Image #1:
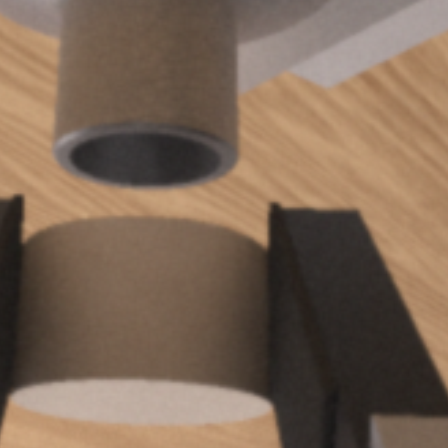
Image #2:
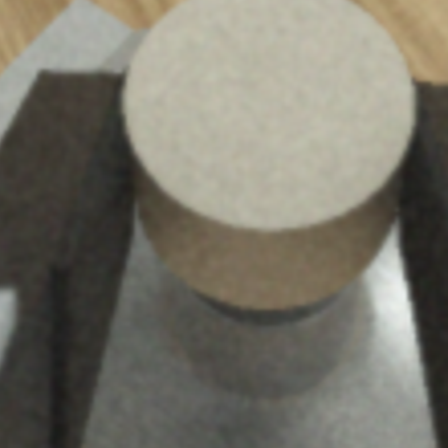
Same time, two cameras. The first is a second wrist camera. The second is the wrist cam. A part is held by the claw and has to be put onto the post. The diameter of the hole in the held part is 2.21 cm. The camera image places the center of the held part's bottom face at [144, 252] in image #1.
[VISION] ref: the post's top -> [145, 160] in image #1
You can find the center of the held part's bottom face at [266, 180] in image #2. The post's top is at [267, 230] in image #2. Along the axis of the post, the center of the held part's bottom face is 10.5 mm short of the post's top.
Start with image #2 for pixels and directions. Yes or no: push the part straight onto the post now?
Yes. It's lined up and straight, so push it straight on.
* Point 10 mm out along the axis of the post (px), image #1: [142, 247]
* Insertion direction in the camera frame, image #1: [0.04, -0.86, 0.51]
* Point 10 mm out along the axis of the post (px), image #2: [269, 183]
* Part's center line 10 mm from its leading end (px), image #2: [268, 127]
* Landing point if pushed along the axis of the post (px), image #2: [265, 230]
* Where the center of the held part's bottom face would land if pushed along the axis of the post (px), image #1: [147, 160]
